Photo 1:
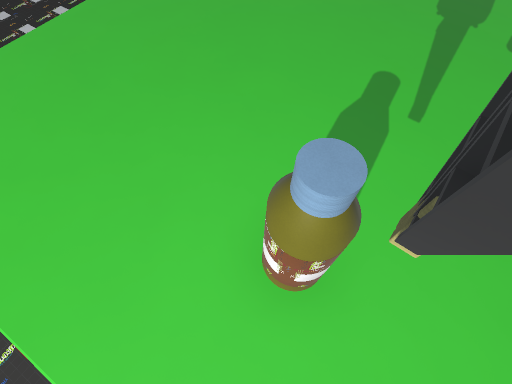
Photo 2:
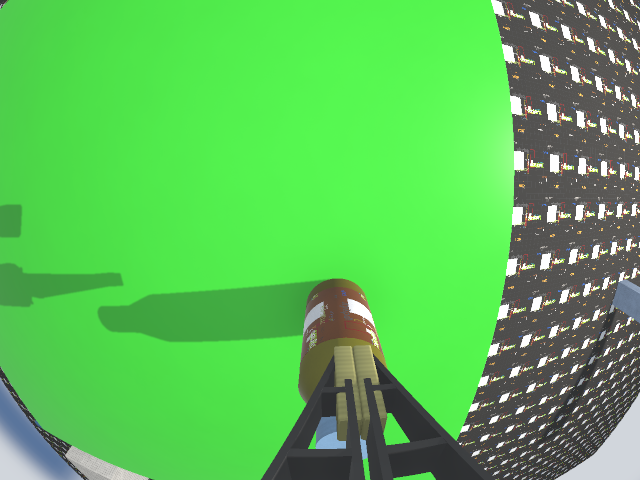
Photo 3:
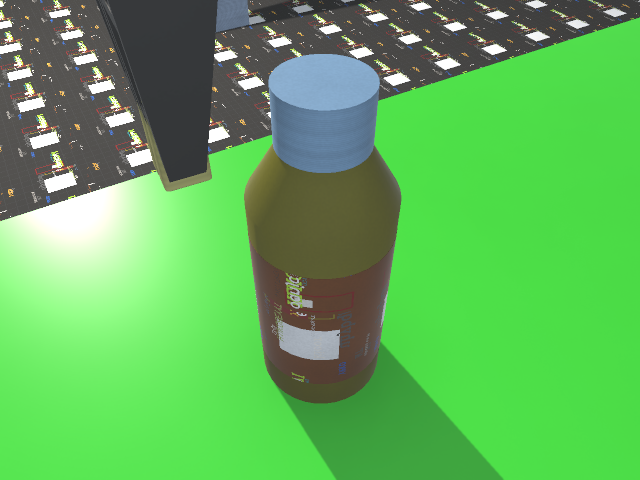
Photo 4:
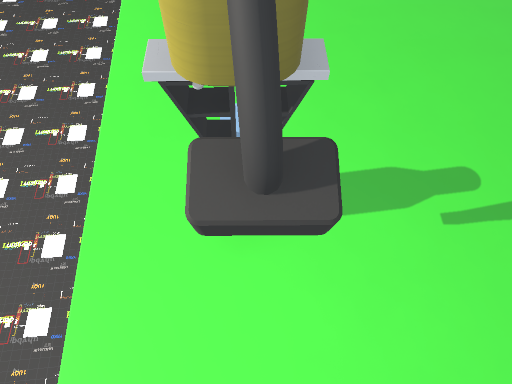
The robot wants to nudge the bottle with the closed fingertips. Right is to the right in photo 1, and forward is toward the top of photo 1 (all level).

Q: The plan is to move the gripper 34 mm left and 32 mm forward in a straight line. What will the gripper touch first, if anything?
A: The bottle
